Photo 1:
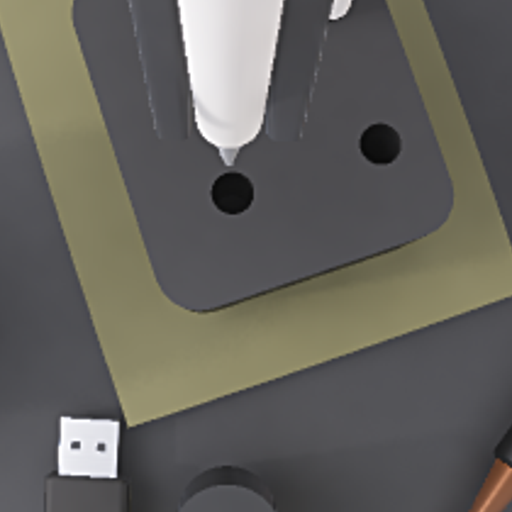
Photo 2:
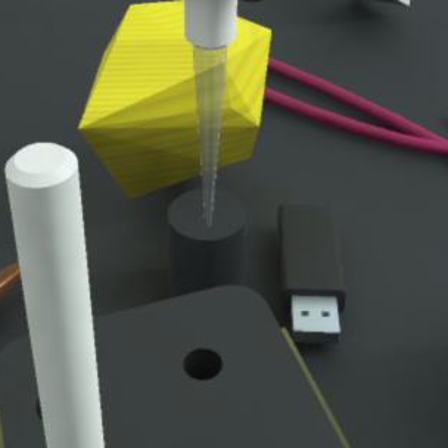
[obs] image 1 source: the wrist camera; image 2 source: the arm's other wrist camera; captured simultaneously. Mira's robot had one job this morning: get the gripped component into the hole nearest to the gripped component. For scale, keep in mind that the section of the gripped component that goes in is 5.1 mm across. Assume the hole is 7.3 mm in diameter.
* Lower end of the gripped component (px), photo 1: (228, 162)
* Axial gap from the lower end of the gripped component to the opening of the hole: 33.7 mm

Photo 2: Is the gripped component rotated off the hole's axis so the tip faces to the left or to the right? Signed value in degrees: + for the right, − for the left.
0
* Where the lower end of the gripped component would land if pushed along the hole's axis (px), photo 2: (206, 364)
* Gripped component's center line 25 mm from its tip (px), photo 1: (229, 130)
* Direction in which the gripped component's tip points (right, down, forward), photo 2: [-0.02, 0.85, 0.52]
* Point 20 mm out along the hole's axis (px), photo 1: (233, 177)
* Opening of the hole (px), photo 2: (202, 363)
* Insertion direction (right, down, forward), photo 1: [-0.02, 0.07, 1.00]
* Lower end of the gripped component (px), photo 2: (208, 224)
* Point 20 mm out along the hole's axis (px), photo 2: (203, 284)
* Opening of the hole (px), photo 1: (232, 193)
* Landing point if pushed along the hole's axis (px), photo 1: (228, 191)
